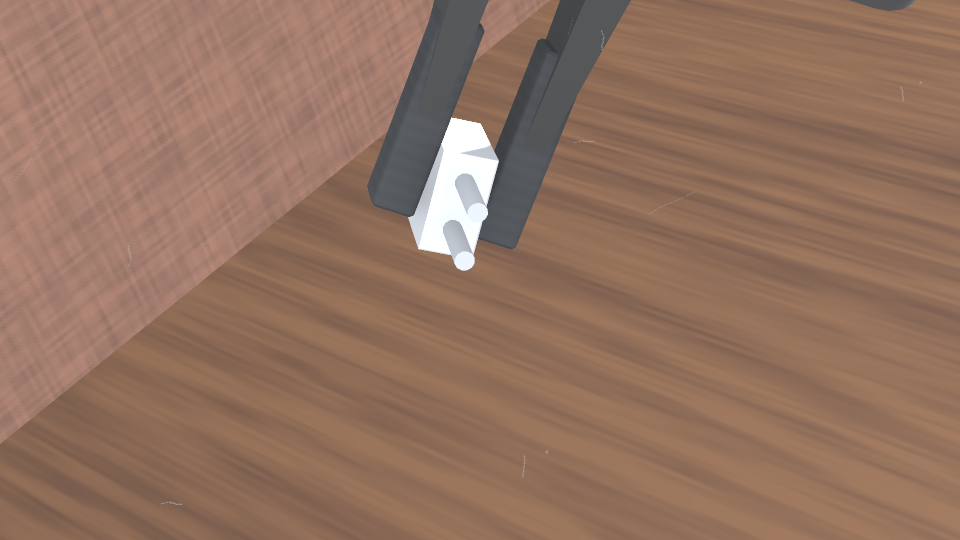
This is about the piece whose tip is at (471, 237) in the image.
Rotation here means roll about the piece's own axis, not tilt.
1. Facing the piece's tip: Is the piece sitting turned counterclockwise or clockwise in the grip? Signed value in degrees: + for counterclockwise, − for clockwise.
7
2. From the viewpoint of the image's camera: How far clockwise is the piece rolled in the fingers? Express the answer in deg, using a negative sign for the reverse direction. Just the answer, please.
-7
